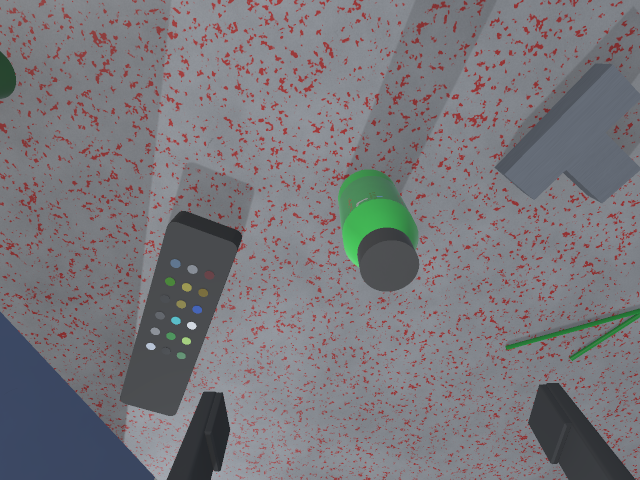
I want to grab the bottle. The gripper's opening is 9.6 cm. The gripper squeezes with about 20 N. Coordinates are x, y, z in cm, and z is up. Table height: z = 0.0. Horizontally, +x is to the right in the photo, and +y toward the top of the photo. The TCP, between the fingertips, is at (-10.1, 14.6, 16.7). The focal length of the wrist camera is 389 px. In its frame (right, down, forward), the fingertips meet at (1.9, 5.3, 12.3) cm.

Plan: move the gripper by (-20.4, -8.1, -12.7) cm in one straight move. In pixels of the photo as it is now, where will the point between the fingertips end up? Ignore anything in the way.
(55, 338)

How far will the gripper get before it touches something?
All the way

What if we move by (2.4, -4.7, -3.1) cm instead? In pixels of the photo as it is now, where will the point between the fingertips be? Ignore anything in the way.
(416, 423)

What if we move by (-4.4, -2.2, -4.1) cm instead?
(261, 363)

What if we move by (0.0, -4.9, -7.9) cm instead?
(353, 350)

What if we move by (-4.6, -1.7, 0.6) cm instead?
(235, 461)

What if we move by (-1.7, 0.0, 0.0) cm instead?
(323, 407)

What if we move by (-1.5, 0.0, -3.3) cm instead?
(328, 336)

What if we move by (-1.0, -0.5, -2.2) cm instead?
(344, 368)

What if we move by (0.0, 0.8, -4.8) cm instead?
(364, 297)
